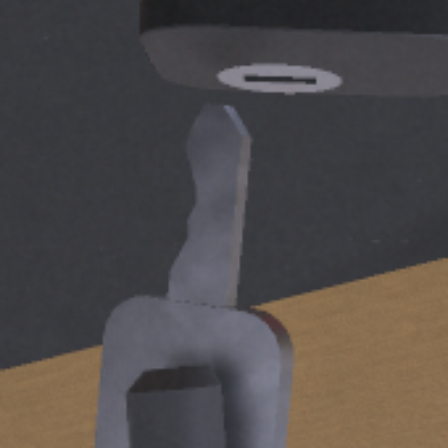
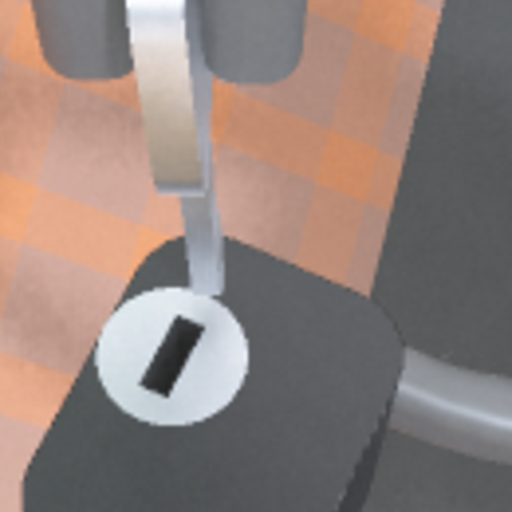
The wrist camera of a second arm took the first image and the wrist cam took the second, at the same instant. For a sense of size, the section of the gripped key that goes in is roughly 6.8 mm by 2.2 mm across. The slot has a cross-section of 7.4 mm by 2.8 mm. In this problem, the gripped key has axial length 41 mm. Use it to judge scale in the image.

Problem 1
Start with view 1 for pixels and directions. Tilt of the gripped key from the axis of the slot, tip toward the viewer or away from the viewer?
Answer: toward
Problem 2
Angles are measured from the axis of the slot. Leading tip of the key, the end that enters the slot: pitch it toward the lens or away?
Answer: Away
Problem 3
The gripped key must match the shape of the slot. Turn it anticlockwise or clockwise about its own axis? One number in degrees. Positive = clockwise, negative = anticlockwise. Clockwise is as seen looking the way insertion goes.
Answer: 24.3
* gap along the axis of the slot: 3.0 mm
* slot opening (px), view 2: [172, 356]
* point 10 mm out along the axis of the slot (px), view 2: [168, 296]
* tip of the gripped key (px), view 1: [219, 105]
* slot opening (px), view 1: [280, 79]
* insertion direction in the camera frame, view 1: [0.01, -1.00, 0.04]
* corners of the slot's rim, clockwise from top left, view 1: [243, 74], [316, 77], [315, 83], [244, 80]
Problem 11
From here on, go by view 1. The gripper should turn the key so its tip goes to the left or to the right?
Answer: So the tip goes to the left.
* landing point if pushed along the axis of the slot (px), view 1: [220, 75]
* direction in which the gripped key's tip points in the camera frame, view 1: [0.10, -0.99, -0.06]
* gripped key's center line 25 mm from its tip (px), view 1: [197, 347]
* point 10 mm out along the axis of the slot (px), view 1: [278, 175]
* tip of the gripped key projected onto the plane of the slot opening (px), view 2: [210, 301]
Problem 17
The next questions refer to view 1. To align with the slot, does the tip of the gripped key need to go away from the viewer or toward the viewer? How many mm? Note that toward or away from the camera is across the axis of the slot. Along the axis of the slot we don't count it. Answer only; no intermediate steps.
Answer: away, 0.5 mm
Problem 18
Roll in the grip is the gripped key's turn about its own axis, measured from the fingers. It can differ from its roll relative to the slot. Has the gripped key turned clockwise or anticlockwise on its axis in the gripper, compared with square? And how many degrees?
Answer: clockwise, 0.2°
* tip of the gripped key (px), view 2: [210, 282]
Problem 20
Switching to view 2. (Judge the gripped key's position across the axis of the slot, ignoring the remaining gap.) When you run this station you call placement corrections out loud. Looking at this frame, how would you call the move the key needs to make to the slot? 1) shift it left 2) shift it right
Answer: 1
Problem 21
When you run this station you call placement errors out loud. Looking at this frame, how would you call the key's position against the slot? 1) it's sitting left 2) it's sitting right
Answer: 2
